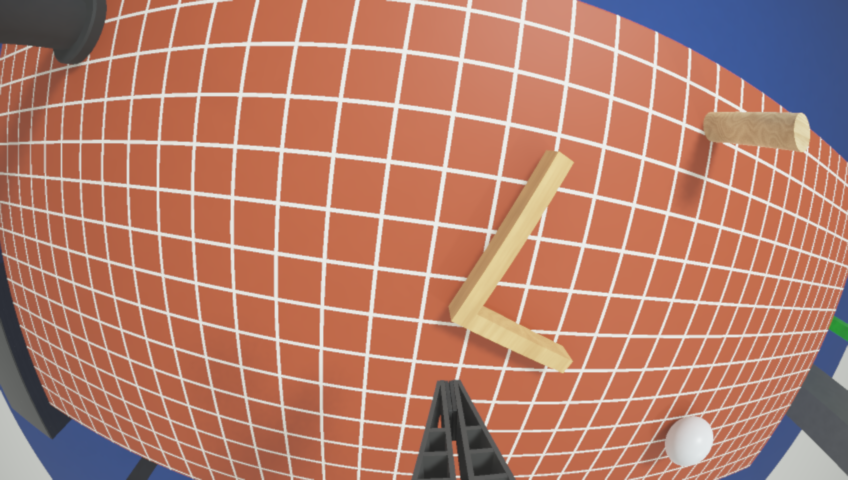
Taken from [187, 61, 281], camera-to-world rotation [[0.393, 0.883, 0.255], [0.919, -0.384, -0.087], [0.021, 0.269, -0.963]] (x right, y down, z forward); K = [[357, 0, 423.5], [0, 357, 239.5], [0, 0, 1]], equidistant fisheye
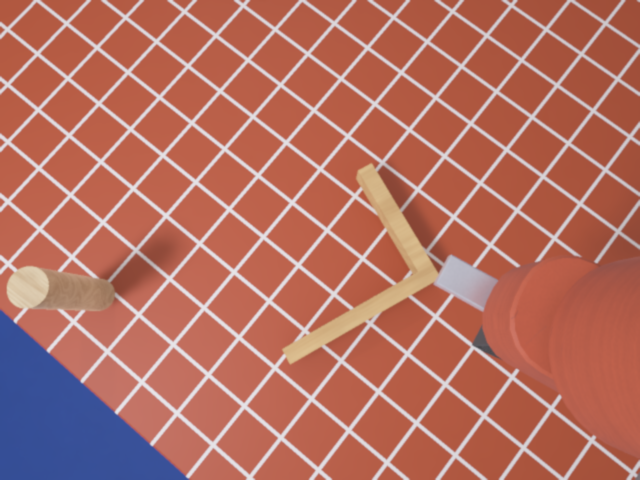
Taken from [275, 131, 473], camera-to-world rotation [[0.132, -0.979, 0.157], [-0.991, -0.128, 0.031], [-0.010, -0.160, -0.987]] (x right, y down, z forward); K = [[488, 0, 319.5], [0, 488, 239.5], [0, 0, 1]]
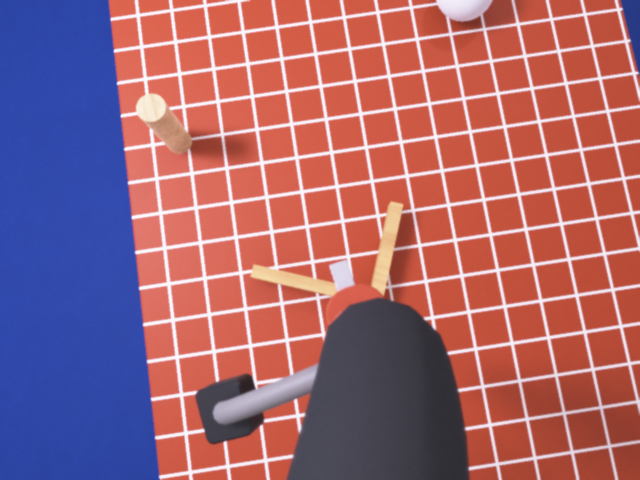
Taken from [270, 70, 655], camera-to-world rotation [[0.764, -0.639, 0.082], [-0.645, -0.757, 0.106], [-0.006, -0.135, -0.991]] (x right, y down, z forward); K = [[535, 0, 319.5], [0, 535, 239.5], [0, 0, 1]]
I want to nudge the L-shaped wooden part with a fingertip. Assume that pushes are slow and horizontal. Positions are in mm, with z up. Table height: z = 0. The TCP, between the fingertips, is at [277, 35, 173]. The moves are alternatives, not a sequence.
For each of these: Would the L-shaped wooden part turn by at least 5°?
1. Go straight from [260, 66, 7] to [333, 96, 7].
No
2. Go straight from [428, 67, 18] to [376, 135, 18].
Yes
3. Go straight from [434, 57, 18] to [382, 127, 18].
Yes
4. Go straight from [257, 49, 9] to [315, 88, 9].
No
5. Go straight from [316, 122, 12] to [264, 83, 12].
Yes
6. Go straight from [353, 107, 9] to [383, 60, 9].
Yes
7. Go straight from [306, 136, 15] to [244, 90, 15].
Yes
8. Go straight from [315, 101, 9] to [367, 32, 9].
No
